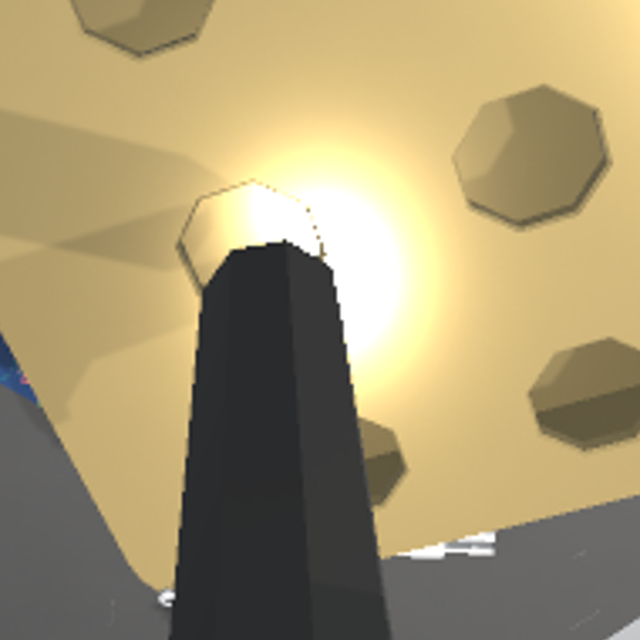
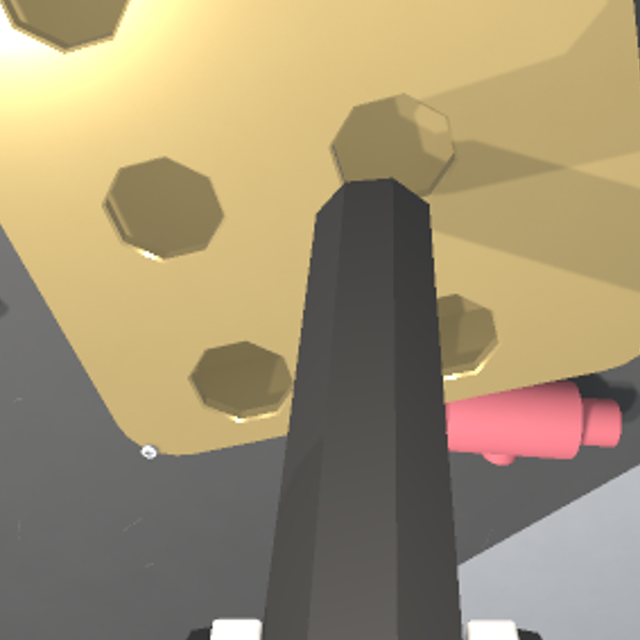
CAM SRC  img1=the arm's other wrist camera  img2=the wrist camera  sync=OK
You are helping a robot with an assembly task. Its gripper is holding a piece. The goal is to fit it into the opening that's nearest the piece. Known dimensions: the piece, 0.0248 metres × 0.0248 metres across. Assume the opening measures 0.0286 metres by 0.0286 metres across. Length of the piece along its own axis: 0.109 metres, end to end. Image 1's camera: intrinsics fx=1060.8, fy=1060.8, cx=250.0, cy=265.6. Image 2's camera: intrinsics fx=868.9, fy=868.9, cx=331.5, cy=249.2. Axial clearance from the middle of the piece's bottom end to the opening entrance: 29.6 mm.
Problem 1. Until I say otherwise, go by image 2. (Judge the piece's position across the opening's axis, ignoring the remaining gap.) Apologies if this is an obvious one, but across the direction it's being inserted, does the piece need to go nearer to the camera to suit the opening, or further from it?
nearer
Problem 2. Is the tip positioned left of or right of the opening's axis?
left
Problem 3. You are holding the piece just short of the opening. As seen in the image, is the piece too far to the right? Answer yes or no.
No
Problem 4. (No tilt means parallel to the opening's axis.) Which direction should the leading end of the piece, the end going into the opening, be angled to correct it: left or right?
left
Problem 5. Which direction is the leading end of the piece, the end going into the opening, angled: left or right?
right
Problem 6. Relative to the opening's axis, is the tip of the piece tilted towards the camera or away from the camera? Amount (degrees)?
towards, 1 deg
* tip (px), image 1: (272,302)
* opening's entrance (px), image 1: (250,250)
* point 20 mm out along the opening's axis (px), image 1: (246,295)
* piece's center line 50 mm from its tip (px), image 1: (277,465)
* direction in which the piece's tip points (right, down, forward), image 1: [0.00, -0.44, 0.90]
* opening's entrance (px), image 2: (394,154)
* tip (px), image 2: (374,228)
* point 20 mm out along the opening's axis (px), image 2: (398,194)
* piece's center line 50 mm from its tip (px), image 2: (371,384)
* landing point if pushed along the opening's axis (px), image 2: (370,166)
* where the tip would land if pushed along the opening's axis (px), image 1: (275,235)
